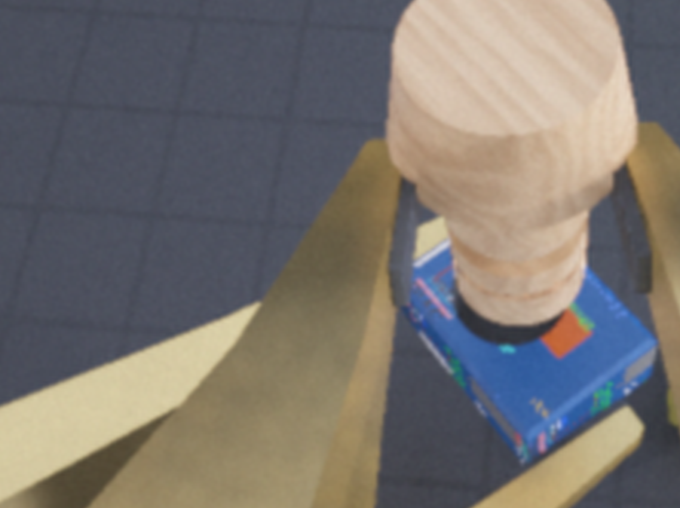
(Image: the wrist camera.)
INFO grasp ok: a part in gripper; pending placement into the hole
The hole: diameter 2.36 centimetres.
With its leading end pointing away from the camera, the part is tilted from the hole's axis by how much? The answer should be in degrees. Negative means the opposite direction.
0

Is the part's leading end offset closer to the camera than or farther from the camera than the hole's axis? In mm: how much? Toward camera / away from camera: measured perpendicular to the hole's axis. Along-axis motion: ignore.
Closer, 4.4 mm

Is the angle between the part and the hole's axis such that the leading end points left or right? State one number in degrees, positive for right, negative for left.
0

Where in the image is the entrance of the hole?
[509, 291]

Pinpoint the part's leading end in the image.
[519, 268]

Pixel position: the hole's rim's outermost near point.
[513, 346]

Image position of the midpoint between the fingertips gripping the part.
[511, 144]

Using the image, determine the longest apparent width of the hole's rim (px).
118 px

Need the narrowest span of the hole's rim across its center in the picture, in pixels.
106 px

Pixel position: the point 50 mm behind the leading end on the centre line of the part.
[509, 103]

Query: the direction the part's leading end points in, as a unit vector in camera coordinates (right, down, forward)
[0.08, 0.52, 0.85]

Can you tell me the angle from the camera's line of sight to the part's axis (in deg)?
27 degrees

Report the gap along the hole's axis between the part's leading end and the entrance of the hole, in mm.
18.0 mm

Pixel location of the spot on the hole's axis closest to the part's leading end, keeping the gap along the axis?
[506, 248]

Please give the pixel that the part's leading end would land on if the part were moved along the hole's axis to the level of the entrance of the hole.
[521, 310]

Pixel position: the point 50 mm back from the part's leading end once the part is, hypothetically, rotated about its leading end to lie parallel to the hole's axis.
[509, 103]

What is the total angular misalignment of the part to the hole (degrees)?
0 degrees
